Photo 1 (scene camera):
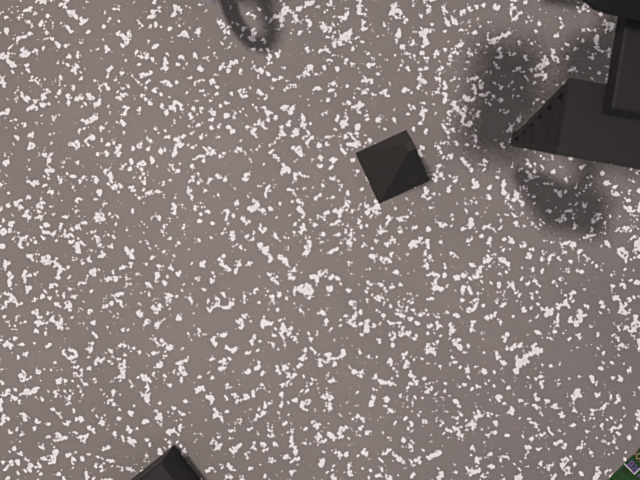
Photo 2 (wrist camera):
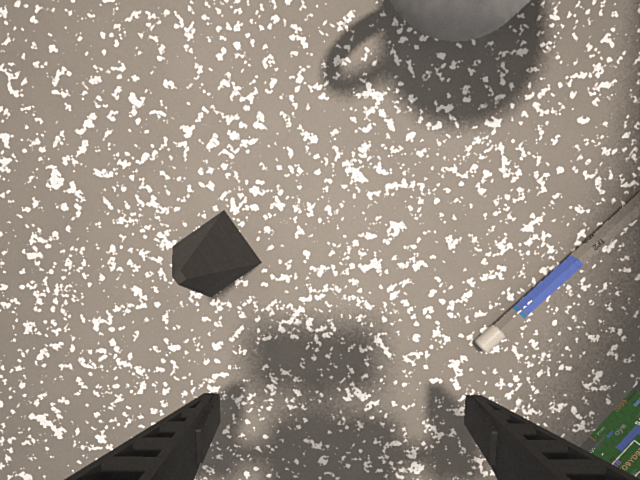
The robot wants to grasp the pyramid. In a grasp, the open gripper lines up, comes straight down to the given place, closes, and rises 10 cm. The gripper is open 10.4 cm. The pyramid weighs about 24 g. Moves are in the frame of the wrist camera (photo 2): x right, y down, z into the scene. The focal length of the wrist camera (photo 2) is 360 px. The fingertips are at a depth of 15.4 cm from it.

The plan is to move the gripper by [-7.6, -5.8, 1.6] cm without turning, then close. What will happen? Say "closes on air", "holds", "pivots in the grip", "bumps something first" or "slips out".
holds

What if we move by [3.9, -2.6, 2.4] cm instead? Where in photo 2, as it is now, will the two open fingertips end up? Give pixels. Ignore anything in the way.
[313, 332] and [524, 333]

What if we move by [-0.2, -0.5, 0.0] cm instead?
[215, 395] and [459, 397]

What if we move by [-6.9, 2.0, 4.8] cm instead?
[121, 403] and [307, 404]

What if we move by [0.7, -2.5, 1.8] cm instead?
[246, 337] and [464, 338]
